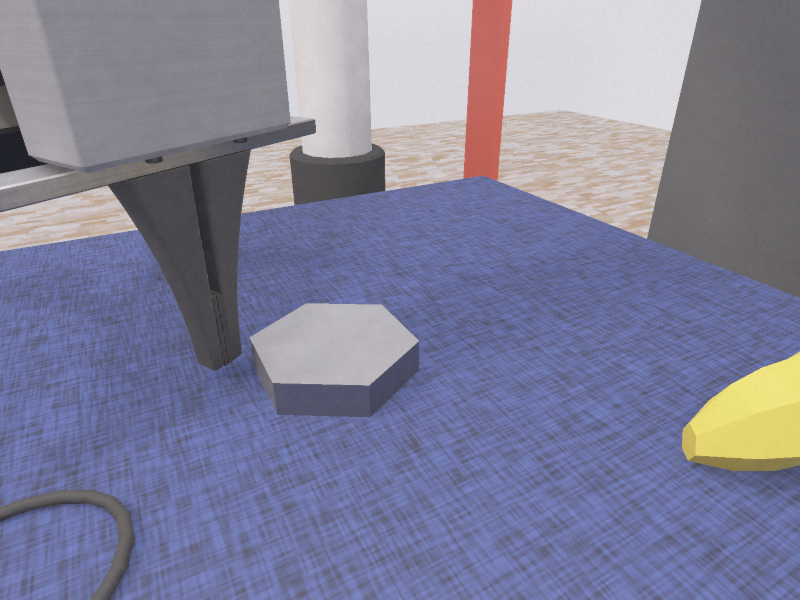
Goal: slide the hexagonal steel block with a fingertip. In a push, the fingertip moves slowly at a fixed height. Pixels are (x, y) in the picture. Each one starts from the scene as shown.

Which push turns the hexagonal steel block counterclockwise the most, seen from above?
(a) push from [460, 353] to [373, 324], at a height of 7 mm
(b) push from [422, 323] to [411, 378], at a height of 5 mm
(a)

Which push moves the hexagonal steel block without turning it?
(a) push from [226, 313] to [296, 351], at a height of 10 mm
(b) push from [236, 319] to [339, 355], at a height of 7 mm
(b)

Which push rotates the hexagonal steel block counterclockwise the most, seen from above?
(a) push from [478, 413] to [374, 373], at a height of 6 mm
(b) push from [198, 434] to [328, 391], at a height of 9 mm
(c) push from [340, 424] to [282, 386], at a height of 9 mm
(b)

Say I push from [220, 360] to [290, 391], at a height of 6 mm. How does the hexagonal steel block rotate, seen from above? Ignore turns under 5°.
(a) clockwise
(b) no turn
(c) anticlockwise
c

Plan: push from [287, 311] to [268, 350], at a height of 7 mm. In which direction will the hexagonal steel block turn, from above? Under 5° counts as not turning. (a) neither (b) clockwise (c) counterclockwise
c

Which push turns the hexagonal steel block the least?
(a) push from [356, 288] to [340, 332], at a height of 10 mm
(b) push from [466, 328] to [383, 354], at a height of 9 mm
(a)
